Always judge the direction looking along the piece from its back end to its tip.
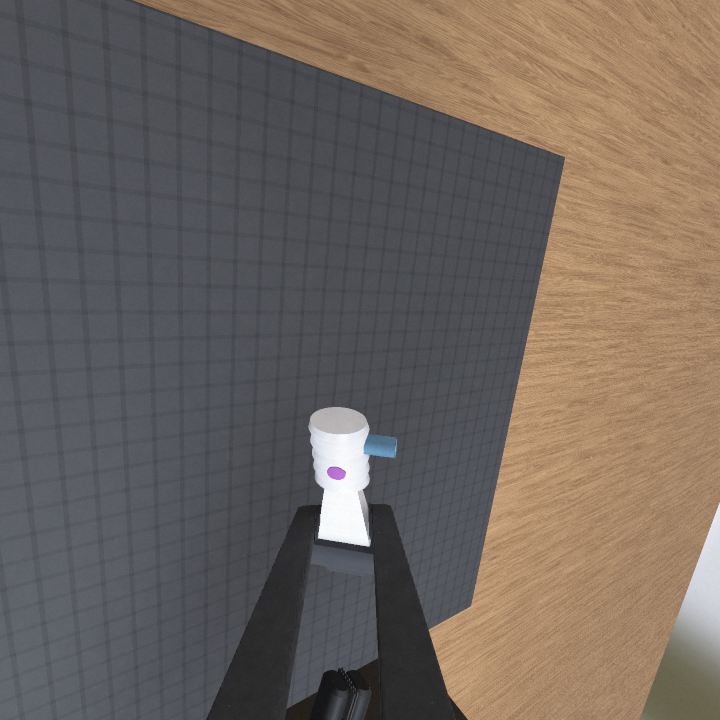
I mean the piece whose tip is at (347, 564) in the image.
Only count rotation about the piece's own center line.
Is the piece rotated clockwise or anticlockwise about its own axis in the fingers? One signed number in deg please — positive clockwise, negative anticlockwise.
11
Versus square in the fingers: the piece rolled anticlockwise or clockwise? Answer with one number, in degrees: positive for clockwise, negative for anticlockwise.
11
